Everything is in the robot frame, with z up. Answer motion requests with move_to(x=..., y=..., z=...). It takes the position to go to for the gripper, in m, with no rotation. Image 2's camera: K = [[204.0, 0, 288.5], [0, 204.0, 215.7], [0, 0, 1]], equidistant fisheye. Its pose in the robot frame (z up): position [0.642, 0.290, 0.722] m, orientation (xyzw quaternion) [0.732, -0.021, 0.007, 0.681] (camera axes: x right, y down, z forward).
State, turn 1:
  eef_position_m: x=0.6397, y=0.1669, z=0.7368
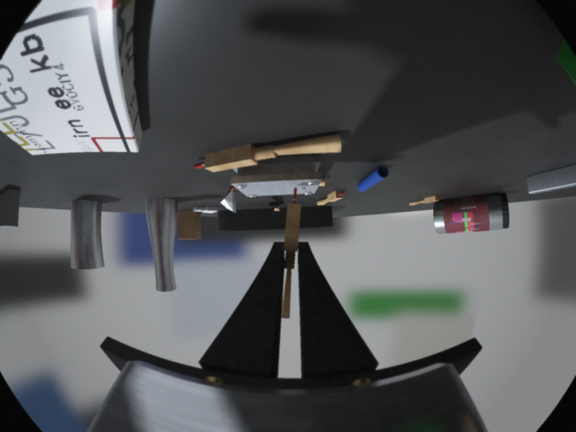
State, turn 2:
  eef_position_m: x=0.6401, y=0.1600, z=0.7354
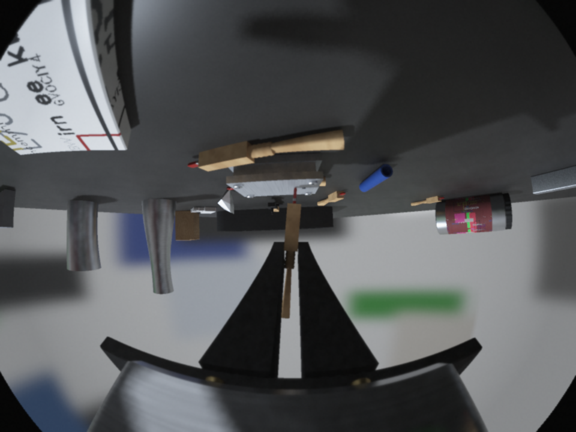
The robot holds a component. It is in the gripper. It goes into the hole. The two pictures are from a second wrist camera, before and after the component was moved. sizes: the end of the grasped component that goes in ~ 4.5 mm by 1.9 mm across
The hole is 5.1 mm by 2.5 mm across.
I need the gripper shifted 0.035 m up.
move_to(x=0.6401, y=0.1600, z=0.7704)

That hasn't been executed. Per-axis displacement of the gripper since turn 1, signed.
x=0.0004, y=-0.0069, z=-0.0014

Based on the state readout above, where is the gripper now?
x=0.6401, y=0.1600, z=0.7354
